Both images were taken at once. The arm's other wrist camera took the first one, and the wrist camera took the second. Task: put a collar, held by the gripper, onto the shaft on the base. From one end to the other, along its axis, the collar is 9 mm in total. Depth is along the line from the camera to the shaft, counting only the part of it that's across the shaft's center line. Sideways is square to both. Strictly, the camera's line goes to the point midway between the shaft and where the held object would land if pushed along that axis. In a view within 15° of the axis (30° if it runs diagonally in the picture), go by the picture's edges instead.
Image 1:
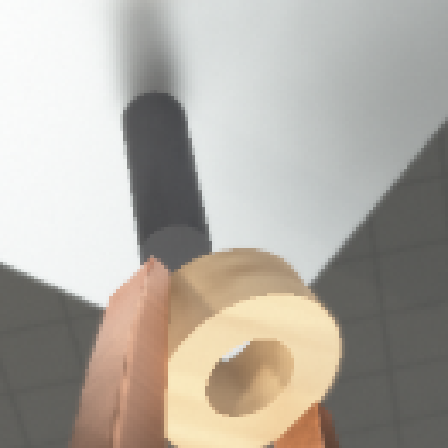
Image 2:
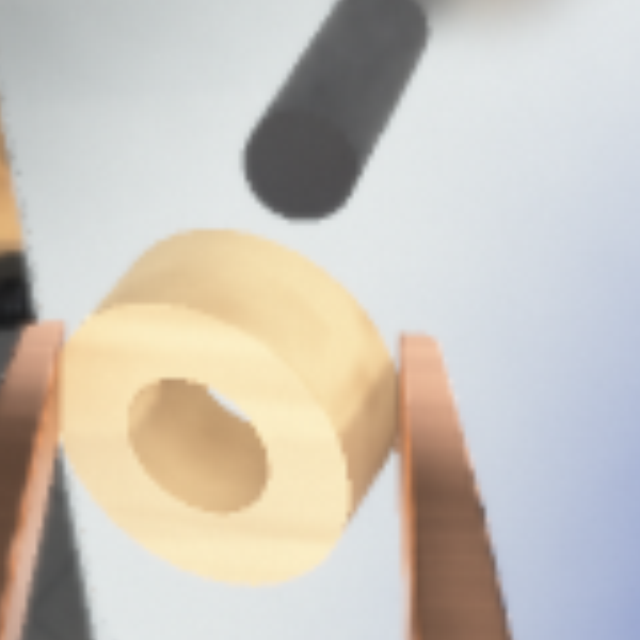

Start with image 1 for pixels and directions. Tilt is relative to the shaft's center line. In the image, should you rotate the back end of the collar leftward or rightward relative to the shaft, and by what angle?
Leftward, 17°

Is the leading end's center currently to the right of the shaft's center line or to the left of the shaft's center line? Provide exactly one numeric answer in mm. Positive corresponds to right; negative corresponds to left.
3

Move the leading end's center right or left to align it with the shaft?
Left

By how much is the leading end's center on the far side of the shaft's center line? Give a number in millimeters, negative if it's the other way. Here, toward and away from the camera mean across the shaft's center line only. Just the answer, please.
-5

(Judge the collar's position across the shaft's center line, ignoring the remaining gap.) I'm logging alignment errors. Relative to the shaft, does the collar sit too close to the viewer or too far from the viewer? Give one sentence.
It sits too close to the viewer.

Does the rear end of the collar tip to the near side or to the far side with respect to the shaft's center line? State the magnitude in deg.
3° to the far side

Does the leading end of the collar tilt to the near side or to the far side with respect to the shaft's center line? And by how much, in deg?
3° to the near side
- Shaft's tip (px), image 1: (176, 255)
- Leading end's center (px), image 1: (216, 328)
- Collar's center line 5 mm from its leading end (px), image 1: (235, 357)
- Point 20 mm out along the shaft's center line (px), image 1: (194, 367)
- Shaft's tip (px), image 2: (299, 166)
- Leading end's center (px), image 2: (257, 363)
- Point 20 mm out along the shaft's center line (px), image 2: (230, 285)
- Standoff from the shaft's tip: 20 mm
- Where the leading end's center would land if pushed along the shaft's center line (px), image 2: (323, 236)
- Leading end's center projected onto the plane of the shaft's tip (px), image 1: (195, 218)
